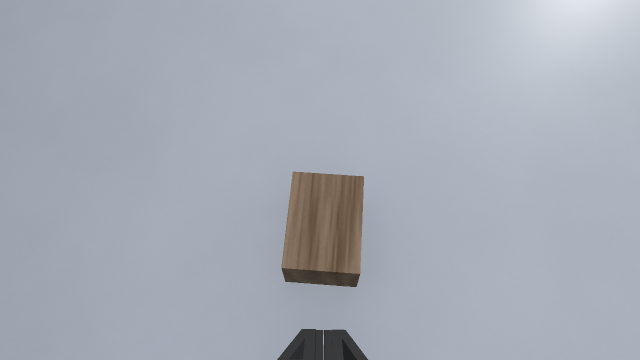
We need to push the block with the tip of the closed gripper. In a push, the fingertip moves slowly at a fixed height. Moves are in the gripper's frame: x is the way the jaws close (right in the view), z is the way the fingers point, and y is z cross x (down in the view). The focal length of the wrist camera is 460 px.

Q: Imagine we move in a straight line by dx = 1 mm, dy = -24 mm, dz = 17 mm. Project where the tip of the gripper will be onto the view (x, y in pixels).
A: (326, 252)

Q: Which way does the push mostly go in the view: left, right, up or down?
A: up

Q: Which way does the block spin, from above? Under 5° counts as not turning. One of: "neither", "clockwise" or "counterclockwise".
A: neither

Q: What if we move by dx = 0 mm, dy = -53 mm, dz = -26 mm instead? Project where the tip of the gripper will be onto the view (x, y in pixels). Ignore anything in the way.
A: (325, 192)

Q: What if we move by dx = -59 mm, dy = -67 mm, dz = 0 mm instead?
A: (127, 126)

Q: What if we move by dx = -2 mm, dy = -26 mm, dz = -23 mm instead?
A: (317, 294)
